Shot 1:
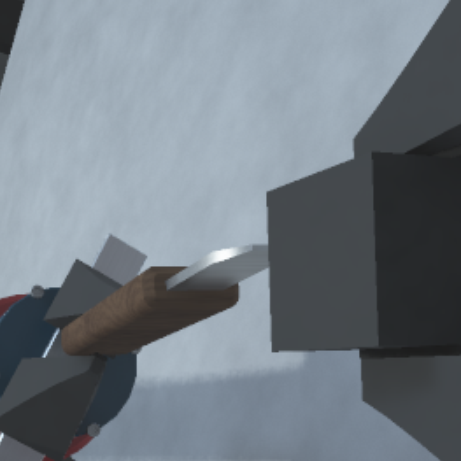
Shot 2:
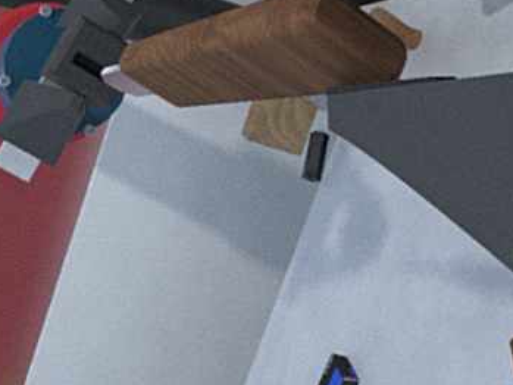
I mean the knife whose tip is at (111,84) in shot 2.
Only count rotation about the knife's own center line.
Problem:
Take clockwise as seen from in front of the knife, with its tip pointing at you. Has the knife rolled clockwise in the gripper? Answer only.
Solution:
no
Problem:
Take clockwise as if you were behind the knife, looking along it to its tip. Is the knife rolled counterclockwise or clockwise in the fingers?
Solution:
clockwise
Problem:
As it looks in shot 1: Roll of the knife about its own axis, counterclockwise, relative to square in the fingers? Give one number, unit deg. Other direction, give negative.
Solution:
31
